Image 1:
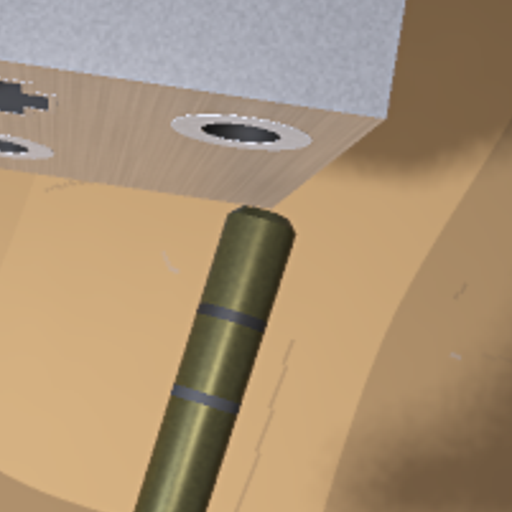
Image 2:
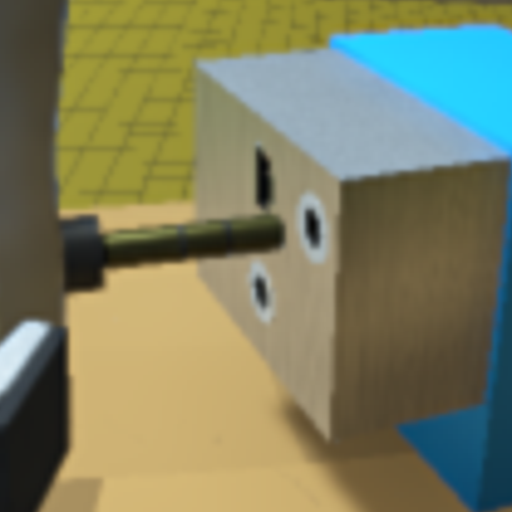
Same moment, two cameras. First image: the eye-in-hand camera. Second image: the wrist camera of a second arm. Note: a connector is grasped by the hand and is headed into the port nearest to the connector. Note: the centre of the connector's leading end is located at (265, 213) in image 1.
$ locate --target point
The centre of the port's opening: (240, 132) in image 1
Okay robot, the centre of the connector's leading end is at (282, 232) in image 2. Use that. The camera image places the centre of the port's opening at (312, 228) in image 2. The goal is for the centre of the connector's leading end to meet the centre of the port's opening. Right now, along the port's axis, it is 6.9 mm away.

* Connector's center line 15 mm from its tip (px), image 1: (212, 378)
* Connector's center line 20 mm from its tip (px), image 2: (162, 244)
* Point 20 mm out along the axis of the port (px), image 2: (201, 246)
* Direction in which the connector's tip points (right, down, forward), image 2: [0.96, -0.13, 0.25]
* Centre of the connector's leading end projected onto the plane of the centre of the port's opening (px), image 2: (320, 225)
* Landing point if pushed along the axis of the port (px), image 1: (277, 134)
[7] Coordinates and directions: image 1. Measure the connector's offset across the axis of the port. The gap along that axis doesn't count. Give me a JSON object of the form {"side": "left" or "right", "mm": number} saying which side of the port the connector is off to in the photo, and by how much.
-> {"side": "right", "mm": 3.2}
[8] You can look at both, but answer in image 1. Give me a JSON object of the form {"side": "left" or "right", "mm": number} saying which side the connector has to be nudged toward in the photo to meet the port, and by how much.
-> {"side": "left", "mm": 3.2}
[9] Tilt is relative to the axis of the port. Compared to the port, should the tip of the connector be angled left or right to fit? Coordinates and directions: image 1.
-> Left.
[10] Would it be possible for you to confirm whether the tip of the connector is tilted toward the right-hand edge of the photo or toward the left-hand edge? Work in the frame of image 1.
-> It is tilted toward the right-hand edge.
